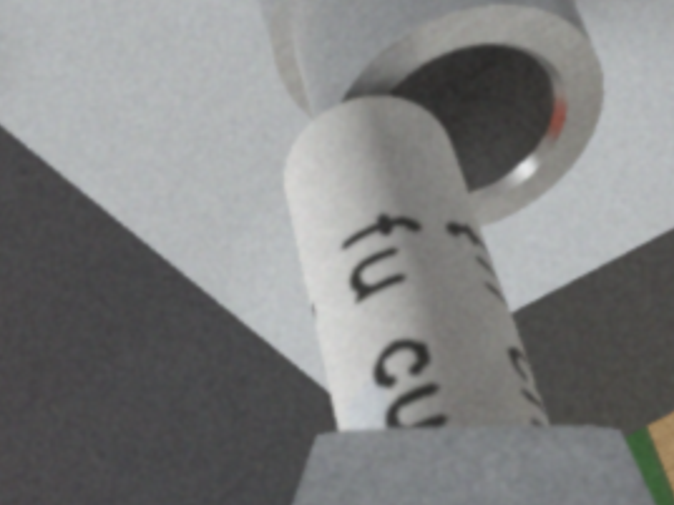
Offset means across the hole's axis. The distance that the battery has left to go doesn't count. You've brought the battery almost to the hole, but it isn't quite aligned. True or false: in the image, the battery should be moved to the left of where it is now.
False
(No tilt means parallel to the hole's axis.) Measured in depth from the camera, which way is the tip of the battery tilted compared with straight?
Away from the camera
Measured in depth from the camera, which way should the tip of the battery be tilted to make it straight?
Toward the camera
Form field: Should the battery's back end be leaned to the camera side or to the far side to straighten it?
The back end should be leaned 10° to the far side.
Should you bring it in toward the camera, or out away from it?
Out away from it
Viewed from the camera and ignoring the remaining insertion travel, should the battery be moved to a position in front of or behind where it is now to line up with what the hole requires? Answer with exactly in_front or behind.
behind
